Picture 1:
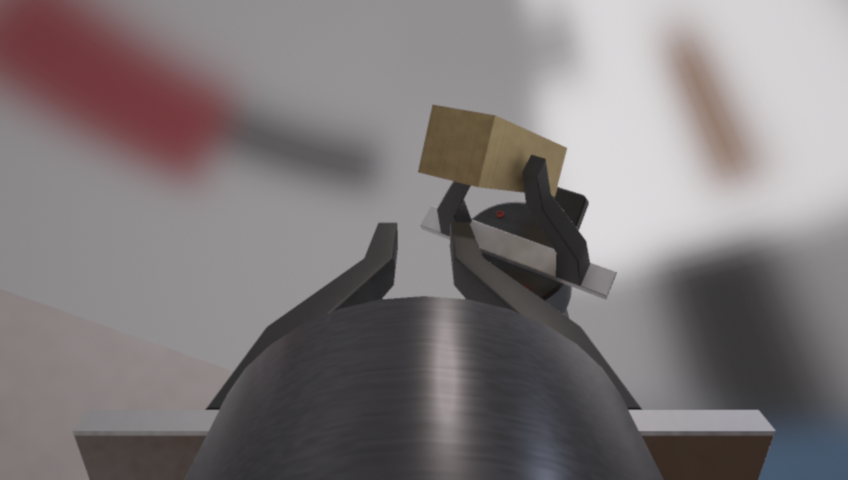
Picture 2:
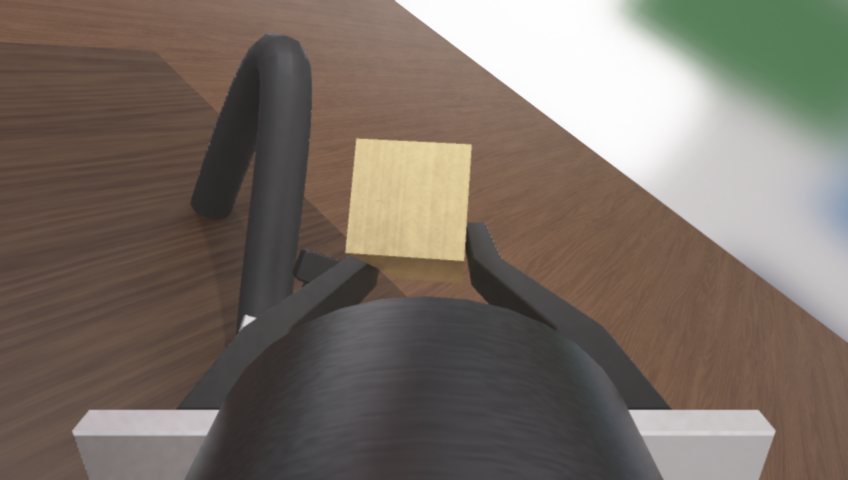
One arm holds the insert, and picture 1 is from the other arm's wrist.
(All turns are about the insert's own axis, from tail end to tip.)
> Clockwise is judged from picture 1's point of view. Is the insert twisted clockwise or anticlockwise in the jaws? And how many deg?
Anticlockwise, 4°
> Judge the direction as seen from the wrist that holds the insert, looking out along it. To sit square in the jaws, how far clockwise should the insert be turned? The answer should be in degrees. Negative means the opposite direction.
-4
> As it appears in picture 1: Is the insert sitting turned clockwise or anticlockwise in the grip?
Anticlockwise
